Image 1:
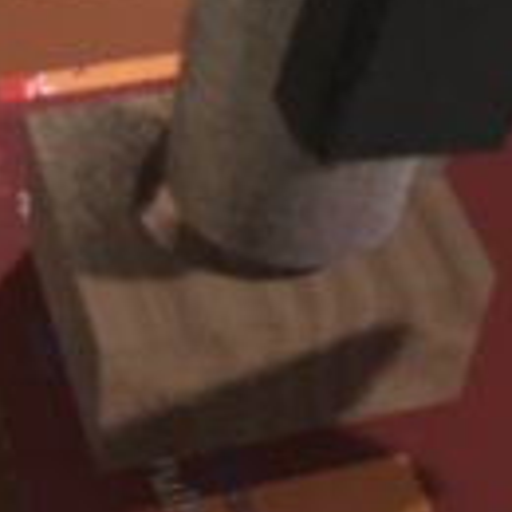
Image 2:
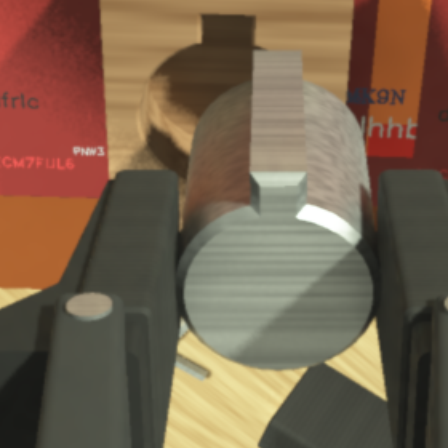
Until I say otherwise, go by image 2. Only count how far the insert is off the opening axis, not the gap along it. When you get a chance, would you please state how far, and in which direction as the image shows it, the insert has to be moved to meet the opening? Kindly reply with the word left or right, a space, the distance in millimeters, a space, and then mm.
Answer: left 8.0 mm
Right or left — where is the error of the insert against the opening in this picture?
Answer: Right
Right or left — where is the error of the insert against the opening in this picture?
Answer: Right
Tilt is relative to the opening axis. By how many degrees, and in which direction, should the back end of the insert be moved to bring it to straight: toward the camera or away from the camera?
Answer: 3°, away from the camera
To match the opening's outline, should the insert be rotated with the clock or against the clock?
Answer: with
